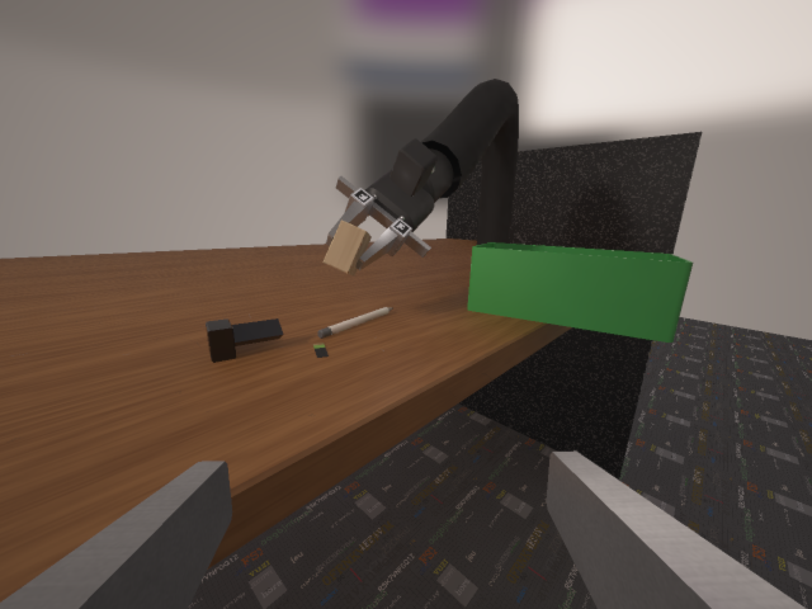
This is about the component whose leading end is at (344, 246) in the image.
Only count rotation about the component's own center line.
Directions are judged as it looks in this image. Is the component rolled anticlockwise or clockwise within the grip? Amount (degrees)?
anticlockwise, 14°
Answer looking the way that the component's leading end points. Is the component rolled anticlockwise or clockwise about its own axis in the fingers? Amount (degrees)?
clockwise, 14°
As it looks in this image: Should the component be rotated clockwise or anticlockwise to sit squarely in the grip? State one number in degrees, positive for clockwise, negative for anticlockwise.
14
